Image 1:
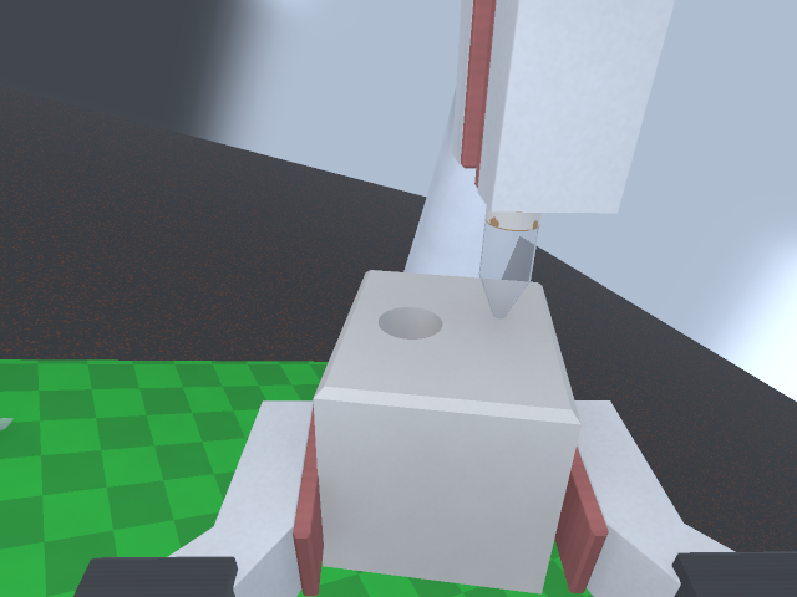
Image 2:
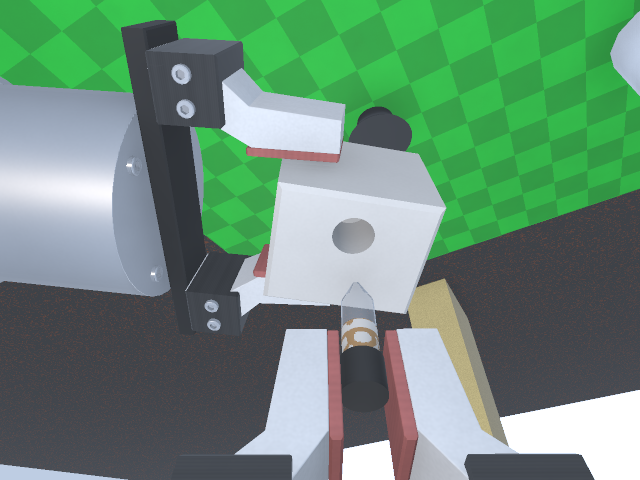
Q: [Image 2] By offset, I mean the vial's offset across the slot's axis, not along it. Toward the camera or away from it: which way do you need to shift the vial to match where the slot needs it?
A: Toward
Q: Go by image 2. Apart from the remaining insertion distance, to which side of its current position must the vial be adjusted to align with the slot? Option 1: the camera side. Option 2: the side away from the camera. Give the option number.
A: 1
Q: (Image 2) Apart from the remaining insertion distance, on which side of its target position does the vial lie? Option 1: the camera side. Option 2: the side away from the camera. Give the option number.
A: 2
